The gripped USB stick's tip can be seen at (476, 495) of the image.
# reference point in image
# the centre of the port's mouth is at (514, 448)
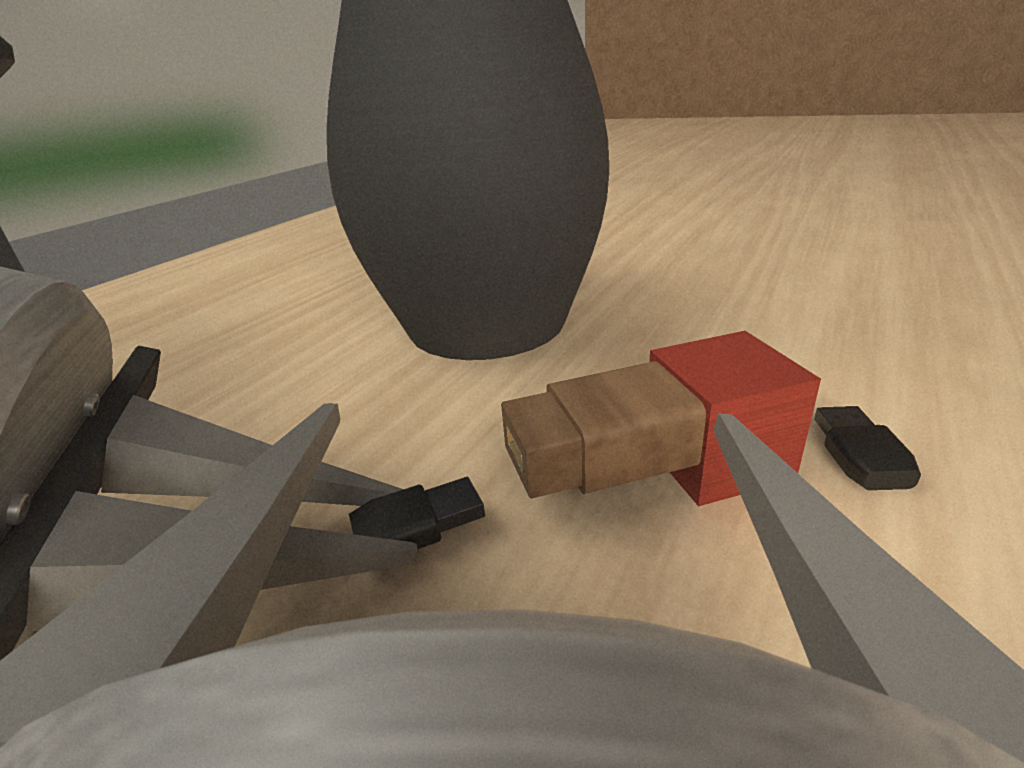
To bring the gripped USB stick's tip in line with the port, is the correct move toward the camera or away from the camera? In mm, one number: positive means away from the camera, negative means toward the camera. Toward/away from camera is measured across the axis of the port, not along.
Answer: -9.4
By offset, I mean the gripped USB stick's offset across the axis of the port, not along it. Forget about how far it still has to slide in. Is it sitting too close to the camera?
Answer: No
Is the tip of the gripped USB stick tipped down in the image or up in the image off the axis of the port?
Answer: up
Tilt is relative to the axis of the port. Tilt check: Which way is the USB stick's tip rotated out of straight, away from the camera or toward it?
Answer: The tip is rotated 5° away from the camera.
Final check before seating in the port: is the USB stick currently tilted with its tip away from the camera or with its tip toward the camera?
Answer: It is tilted with its tip 5° away from the camera.
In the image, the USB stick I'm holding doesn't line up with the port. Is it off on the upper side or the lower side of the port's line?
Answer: lower
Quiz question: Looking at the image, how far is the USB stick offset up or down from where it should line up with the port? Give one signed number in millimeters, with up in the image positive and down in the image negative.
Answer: -9.0 mm
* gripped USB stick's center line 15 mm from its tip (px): (419, 515)
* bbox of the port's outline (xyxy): [507, 426, 522, 472]
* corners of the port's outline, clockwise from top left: (507, 426), (521, 455), (522, 472), (508, 442)
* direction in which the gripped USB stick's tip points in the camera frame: [0.92, -0.26, 0.30]
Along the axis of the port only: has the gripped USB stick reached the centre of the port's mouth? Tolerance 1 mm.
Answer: no
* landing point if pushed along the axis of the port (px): (516, 485)
